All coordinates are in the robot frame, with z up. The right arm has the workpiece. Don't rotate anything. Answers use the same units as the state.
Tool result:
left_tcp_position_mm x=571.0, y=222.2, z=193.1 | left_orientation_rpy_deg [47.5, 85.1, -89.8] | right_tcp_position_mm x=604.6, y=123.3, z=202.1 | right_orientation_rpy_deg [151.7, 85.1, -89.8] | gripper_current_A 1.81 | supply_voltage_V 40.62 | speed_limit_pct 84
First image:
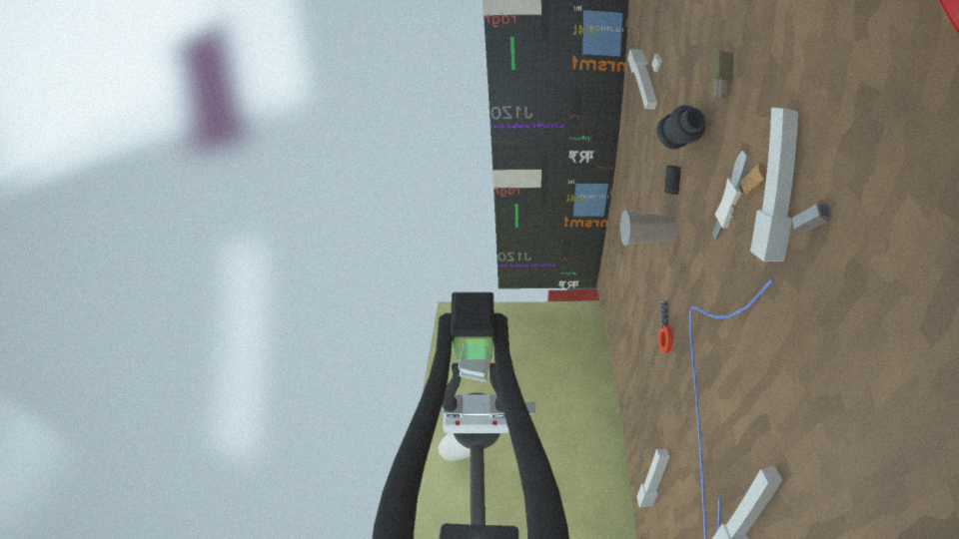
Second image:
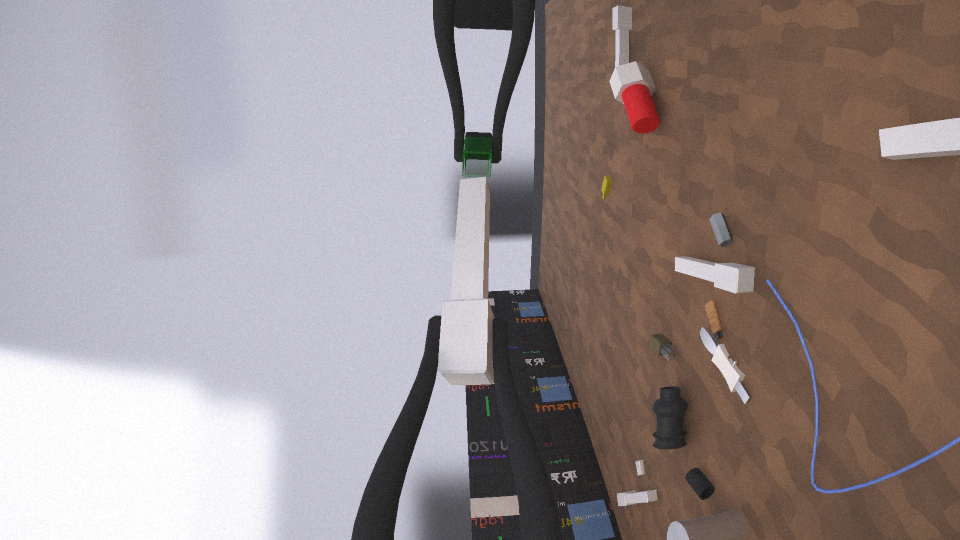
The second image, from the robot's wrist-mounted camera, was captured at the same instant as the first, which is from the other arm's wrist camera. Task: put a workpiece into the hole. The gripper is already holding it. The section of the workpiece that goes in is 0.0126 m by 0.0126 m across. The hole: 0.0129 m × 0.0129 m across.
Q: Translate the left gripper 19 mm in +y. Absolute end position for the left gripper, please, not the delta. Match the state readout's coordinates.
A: x=571.0, y=241.2, z=193.1
